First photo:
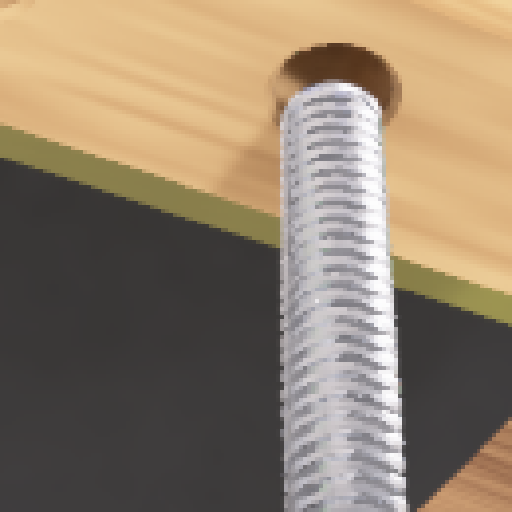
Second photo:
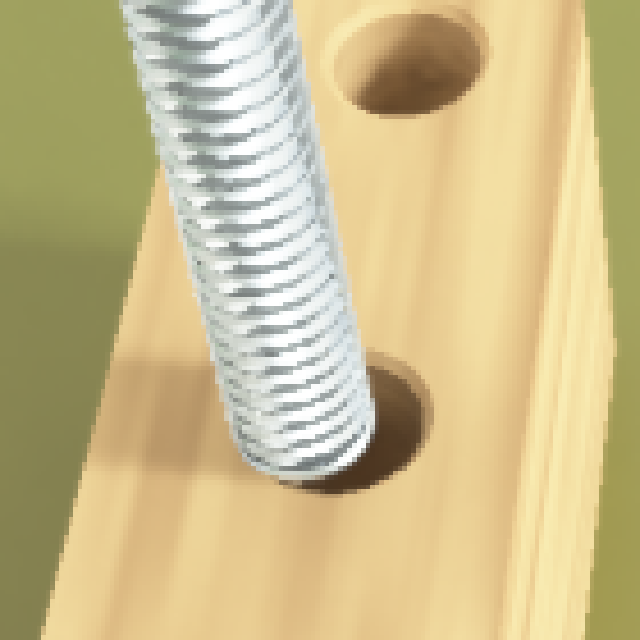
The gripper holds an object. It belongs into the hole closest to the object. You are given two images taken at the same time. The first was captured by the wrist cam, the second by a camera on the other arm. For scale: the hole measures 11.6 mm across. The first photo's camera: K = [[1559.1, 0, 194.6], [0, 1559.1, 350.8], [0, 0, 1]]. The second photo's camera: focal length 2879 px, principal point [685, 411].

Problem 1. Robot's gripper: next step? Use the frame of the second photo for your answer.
Move the object 2.5 mm right. Then guide it straight in.
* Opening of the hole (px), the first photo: [332, 96]
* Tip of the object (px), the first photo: [331, 116]
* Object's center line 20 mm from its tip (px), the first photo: [336, 270]
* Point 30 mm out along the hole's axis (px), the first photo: [341, 338]
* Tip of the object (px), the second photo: [304, 429]
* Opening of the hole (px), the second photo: [339, 420]
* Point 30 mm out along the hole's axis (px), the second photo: [274, 113]
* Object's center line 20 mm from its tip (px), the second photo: [260, 233]
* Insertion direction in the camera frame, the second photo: [0.04, 0.63, 0.78]
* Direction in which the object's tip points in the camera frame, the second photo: [0.04, 0.63, 0.78]
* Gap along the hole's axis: 0.2 mm
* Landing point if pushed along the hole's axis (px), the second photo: [305, 430]
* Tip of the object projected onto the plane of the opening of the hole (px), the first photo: [331, 115]
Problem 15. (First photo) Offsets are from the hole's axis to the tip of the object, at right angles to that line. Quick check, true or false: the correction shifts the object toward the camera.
True
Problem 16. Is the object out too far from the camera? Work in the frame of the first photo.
Yes
